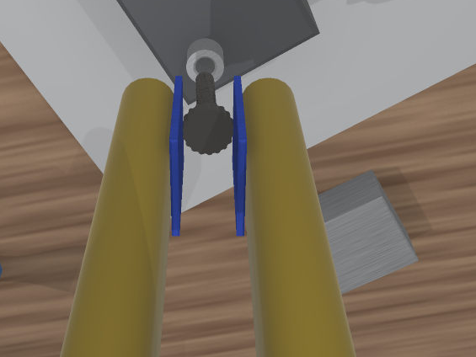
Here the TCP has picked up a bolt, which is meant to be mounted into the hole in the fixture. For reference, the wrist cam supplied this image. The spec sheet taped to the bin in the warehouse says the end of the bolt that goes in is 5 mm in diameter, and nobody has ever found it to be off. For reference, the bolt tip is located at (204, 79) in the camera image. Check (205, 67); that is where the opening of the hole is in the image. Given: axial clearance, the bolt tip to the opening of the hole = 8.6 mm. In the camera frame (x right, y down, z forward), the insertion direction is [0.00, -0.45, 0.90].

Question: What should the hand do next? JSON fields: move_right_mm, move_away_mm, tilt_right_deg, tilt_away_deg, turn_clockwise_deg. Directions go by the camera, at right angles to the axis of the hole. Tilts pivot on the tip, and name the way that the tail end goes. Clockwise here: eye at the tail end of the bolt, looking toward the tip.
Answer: {"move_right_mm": 0.0, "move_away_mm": 0.1, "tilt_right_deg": -2, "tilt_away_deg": 0, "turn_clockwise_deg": 0}
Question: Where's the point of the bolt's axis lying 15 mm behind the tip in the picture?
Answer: (206, 104)
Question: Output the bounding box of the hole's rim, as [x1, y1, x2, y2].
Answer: [195, 58, 214, 76]
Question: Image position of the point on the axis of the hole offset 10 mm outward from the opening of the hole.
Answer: (204, 82)
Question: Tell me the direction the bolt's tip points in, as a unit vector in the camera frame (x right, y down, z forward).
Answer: [-0.03, -0.45, 0.89]
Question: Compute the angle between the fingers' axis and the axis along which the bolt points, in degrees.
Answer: 2
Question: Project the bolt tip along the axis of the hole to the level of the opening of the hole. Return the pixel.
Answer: (204, 67)
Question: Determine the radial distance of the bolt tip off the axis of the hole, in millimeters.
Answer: 0.1
